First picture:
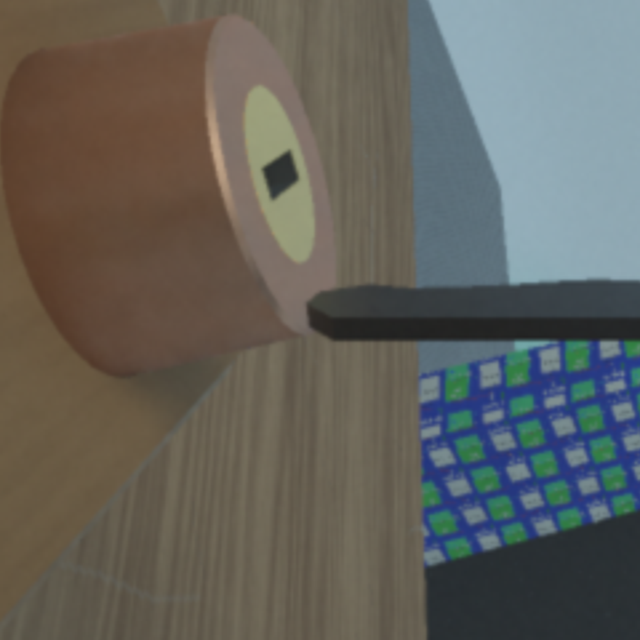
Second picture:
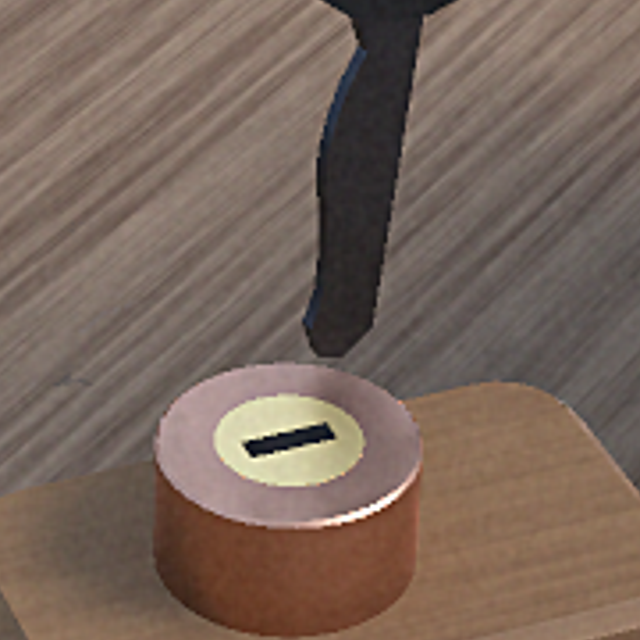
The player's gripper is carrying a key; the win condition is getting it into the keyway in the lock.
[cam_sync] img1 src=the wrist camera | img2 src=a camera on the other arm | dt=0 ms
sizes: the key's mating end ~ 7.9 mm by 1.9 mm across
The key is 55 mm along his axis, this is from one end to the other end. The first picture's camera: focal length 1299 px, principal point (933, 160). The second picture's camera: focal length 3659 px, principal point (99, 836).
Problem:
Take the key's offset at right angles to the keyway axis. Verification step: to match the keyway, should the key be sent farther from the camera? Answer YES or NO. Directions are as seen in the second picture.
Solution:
NO
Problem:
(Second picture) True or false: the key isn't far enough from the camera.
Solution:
False
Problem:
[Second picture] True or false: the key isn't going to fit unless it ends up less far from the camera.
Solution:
True
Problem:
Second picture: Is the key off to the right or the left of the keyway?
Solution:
It's off to the right.
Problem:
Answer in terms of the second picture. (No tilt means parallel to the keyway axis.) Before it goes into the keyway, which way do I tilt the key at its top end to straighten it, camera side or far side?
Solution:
Camera side
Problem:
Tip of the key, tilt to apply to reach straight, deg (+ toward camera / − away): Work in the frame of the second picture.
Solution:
-15°
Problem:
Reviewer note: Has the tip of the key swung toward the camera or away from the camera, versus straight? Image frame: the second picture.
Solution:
The tip has swung 15° toward the camera.
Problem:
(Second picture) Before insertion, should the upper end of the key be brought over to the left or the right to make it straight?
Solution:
left
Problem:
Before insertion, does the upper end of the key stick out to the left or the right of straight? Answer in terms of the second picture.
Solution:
right
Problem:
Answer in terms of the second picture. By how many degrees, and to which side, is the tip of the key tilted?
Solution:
6° to the left
